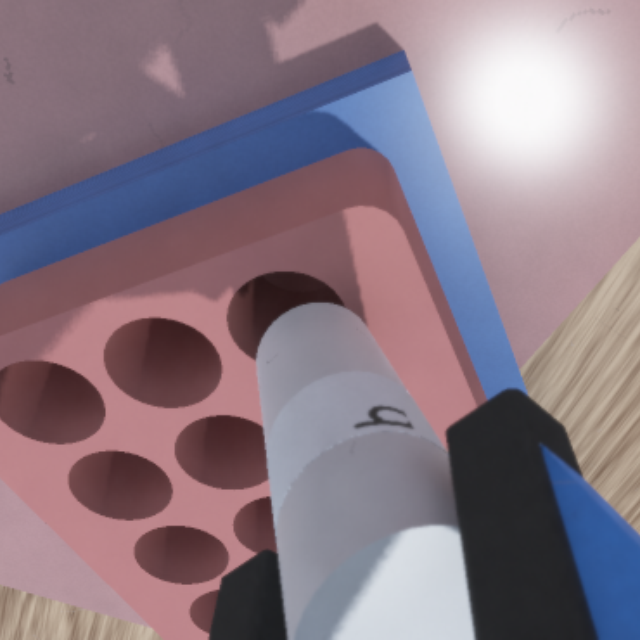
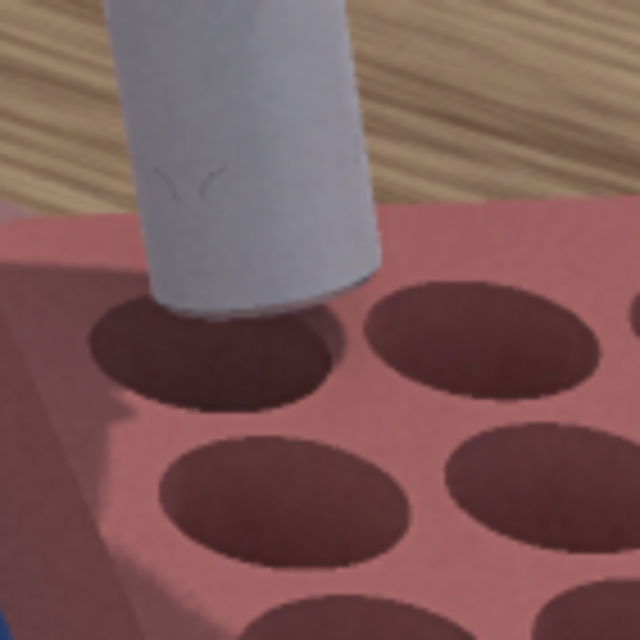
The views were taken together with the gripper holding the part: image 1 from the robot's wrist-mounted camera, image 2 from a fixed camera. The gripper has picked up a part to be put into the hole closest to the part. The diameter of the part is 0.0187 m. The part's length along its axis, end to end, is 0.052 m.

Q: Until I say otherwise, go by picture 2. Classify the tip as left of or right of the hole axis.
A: Right
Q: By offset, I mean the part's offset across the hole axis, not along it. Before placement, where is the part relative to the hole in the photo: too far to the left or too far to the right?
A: It's too far to the right.
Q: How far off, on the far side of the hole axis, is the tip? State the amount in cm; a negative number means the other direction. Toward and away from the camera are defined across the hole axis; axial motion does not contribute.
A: 0.43
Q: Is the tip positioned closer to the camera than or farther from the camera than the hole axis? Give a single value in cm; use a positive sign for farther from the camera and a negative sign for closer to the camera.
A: 0.43
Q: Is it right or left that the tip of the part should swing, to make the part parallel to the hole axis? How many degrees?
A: Left, 15°
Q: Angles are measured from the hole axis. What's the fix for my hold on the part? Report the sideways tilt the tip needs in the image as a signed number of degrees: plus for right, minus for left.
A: -15°
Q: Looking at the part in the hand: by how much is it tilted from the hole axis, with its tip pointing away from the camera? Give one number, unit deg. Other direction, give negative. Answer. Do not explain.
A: -14
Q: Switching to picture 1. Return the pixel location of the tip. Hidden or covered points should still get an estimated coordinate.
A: (315,356)
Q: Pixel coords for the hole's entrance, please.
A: (287,322)
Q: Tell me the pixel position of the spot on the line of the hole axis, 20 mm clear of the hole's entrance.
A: (272,415)
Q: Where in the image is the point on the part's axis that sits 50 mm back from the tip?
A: (409,617)
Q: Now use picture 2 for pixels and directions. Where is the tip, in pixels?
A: (268,288)
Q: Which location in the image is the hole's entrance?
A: (210,351)
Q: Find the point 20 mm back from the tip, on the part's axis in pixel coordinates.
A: (230,41)
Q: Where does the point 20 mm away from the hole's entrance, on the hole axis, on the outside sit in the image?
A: (233,125)
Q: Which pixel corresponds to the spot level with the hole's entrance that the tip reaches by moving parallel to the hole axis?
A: (264,330)
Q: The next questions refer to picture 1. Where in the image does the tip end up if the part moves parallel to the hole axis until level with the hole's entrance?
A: (317,341)
